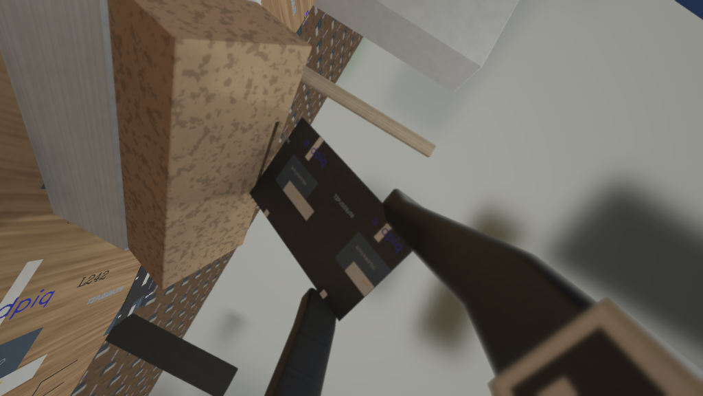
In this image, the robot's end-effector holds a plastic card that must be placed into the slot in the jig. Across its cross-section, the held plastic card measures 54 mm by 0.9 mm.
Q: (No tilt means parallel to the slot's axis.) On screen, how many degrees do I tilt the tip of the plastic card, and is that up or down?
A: 6.5°, down

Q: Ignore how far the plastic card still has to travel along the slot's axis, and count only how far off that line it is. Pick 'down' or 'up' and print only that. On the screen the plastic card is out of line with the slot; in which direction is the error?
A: up

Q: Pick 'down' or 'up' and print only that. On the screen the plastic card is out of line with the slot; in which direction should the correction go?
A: down

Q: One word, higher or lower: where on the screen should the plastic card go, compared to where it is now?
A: lower

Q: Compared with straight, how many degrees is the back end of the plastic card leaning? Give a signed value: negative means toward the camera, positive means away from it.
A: -9.0°

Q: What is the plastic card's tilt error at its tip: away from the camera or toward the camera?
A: The tip is off by 9.0° away from the camera.

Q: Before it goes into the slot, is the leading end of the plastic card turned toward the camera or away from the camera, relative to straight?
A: away

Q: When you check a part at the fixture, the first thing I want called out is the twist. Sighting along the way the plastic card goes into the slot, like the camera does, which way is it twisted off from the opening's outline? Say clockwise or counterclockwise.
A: clockwise
